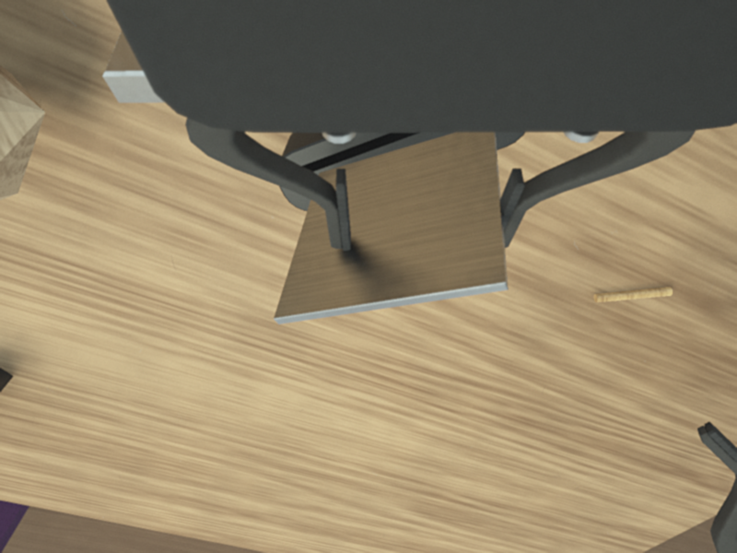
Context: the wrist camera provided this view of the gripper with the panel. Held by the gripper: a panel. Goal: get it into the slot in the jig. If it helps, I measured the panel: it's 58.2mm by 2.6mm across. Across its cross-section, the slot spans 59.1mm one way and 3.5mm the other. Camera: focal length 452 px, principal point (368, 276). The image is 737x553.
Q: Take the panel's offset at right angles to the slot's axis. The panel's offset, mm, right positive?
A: 6 mm

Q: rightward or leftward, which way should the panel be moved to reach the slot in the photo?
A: leftward

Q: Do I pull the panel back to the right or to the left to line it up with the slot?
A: left

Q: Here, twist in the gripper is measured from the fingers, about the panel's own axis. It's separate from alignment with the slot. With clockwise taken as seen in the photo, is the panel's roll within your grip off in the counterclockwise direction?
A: Yes

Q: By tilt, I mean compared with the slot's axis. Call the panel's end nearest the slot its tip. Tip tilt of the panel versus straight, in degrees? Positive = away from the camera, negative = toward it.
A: -13°

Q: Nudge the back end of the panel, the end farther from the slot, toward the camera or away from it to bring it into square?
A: Toward the camera

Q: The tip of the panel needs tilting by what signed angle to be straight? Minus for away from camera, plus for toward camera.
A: -13°

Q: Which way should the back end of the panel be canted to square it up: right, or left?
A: It should be canted right.

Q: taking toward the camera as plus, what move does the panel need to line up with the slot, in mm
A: -1 mm

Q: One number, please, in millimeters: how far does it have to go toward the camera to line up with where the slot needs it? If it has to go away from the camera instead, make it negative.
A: -1 mm

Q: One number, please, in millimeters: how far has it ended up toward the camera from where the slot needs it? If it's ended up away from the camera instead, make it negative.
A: +1 mm

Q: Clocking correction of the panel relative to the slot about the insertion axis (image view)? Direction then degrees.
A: CW 2 deg
